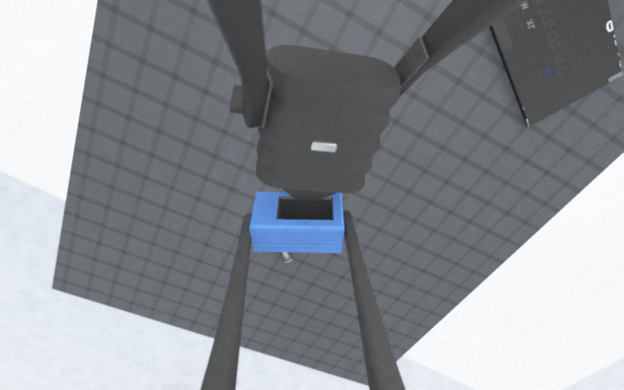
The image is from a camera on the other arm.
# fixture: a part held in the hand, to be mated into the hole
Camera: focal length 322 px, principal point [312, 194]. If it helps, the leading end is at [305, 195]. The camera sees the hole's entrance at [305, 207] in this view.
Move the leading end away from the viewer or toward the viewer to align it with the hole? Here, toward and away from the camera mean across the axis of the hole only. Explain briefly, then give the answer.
Leading end at [305, 195], hole at [305, 207]
Gap along the axis ≈ 3.0 mm
Pushed straight in, it lands at [305, 200]
Its miss has a component of 7.5 px away from the viewer
Scale that way ≈ 1.54 px/mm
Offset = 7.5 / 1.54 = 4.9 mm
Answer: toward
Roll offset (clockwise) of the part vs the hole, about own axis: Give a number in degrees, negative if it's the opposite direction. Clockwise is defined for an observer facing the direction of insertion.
-4
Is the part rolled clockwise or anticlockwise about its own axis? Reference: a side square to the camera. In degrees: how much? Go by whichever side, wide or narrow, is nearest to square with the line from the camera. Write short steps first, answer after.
Across its leading end, its midline runs from [294, 195] to [316, 196]
Square to the camera, that would run from [294, 193] to [316, 198]
So it's rolled about 12° anticlockwise
Answer: anticlockwise, 12°
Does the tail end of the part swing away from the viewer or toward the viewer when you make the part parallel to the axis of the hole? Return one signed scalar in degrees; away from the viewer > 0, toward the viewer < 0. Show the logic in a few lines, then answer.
Leading end at [305, 195]
50 mm back along its center line: [327, 100]
If it were straight, that would be at [305, 97]
The difference has a component of 1.8 px toward the viewer
At about 1.38 px/mm, that's 1.8 / 1.38 = 1.3 mm
Its tail end leans asin(1.3 / 50) = 1° that way, so its leading end points away from the viewer
Answer: 1
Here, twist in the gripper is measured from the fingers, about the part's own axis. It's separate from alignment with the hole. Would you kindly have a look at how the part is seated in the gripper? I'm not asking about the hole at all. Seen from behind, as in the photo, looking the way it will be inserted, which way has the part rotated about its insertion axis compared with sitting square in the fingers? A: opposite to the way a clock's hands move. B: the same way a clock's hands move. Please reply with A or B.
B
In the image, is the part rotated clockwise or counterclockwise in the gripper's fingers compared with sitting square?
clockwise
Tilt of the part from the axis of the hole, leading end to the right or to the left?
left
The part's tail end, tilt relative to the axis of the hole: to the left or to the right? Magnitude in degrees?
right, 9°
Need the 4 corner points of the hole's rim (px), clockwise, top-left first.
[280, 197], [330, 198], [331, 218], [278, 217]
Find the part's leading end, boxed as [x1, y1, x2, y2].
[294, 190, 317, 201]
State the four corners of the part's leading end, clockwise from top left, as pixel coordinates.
[294, 190], [316, 192], [317, 201], [294, 199]
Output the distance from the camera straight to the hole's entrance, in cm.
15.0 cm
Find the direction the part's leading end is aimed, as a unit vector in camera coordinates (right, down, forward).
[-0.17, 0.68, 0.71]
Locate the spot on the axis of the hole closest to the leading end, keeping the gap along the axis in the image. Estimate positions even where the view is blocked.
[305, 203]
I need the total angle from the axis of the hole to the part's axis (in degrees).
9°
